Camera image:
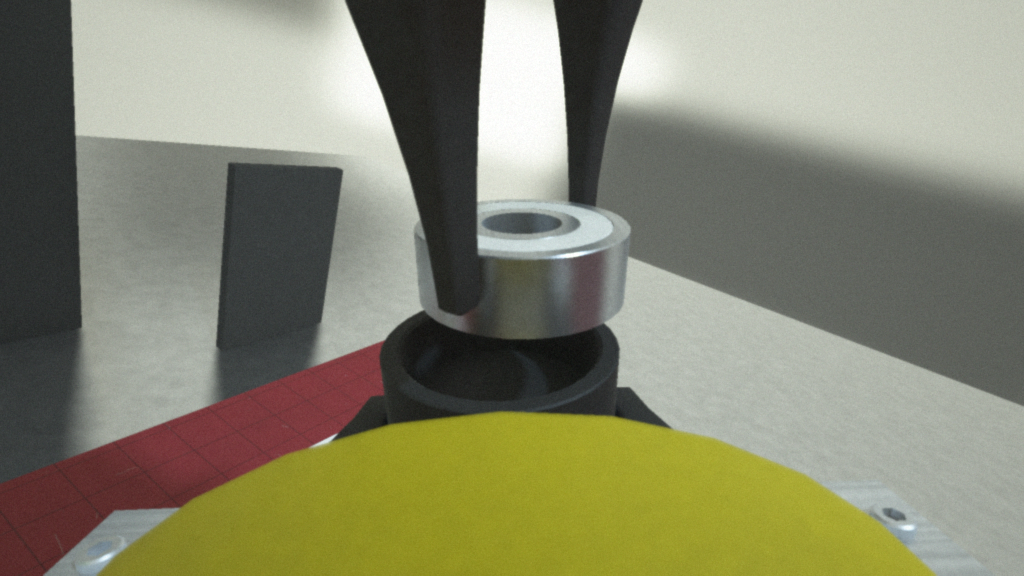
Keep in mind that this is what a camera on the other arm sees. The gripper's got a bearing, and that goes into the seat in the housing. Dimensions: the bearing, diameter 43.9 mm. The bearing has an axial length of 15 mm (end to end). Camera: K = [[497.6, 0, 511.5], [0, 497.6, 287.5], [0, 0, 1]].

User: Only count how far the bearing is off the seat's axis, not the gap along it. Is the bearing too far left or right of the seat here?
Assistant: right
